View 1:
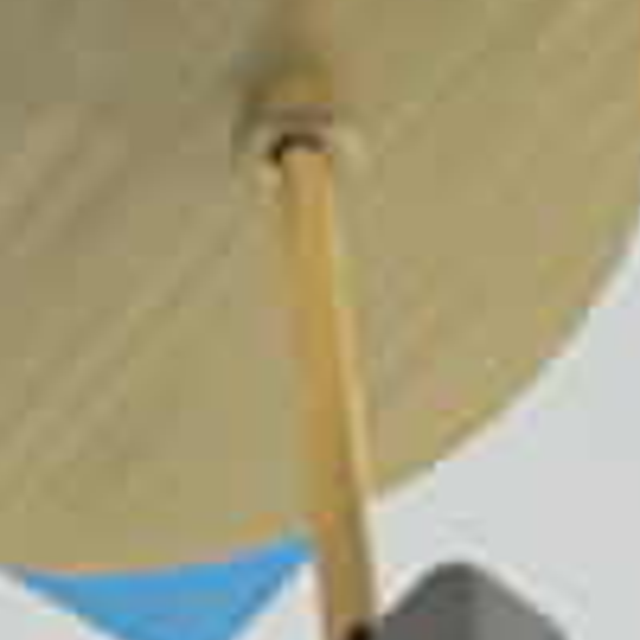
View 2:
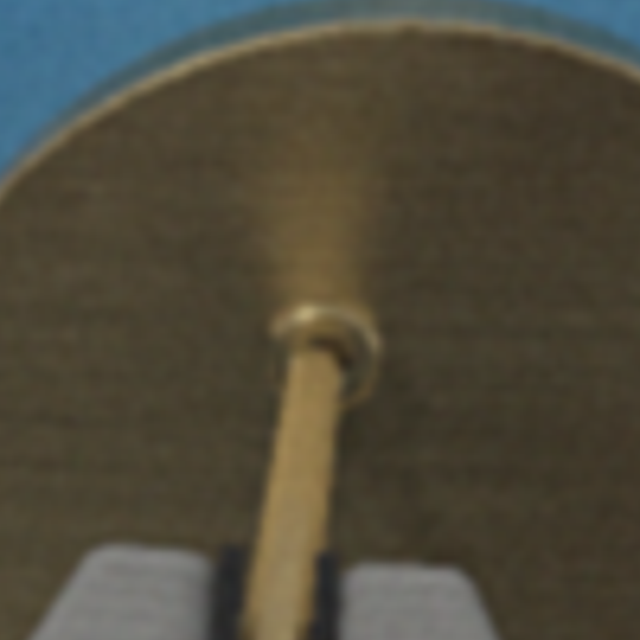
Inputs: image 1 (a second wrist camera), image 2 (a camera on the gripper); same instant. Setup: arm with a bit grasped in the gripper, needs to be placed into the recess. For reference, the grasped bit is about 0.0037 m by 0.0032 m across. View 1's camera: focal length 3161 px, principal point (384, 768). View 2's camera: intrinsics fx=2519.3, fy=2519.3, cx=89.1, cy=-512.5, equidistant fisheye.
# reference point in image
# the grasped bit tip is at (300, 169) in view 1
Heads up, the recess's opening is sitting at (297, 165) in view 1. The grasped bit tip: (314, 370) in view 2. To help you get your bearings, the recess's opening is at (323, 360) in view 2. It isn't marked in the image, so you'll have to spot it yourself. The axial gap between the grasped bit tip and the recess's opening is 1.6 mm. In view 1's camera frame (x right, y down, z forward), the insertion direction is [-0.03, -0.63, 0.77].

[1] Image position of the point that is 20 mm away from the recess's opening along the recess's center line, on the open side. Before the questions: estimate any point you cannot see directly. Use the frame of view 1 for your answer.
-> (299, 326)
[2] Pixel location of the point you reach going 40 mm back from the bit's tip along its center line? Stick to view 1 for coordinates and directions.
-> (342, 530)
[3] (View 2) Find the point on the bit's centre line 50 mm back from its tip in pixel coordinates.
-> (280, 616)
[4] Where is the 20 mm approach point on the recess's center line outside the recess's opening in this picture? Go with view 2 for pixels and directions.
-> (319, 454)
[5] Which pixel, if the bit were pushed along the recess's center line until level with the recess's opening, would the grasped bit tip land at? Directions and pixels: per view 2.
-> (315, 363)
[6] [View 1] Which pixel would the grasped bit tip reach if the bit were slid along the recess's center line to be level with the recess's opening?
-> (300, 157)
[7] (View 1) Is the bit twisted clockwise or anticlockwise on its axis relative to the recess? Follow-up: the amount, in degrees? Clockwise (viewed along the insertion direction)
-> Unclear from this view: somewhere between 8 degrees clockwise and 23 degrees anticlockwise. I'd look again from closer, or from another side.
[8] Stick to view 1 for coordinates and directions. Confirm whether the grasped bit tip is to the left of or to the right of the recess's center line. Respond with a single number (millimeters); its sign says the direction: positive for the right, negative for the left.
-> +0.2
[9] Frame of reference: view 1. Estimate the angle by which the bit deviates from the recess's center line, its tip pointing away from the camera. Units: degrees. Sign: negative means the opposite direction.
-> -1
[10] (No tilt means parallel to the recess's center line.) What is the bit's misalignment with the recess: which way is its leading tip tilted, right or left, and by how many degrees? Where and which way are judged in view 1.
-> Left, 3 degrees
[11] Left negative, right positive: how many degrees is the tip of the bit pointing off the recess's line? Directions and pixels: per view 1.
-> -3°
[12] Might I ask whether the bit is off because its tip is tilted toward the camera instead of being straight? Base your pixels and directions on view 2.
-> No
